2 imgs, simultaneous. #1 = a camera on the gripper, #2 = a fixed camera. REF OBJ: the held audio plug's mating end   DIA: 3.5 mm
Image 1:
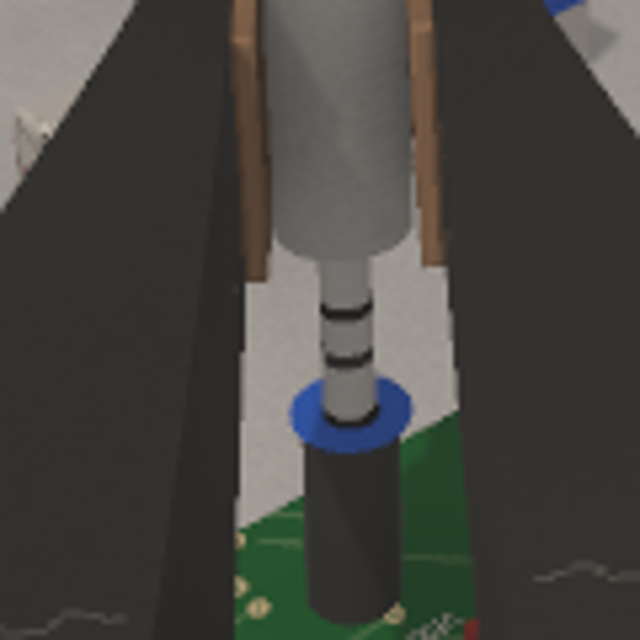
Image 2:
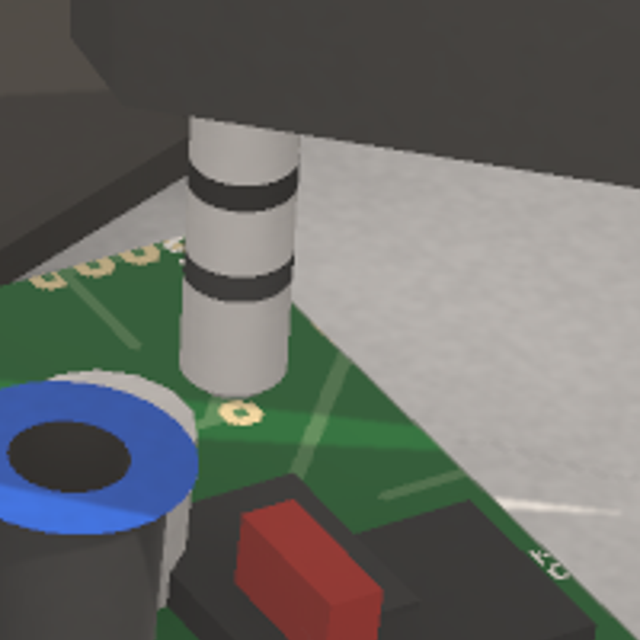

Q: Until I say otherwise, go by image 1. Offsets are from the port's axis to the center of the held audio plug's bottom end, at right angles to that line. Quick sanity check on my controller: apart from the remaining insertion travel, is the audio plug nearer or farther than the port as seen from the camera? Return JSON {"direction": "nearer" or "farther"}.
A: {"direction": "nearer"}
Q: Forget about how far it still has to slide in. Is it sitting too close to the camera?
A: Yes
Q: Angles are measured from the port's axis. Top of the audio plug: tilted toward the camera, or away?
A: Away
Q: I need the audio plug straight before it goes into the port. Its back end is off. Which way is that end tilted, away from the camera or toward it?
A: Away from the camera.
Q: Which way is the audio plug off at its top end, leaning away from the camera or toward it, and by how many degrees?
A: Away from the camera, 2°
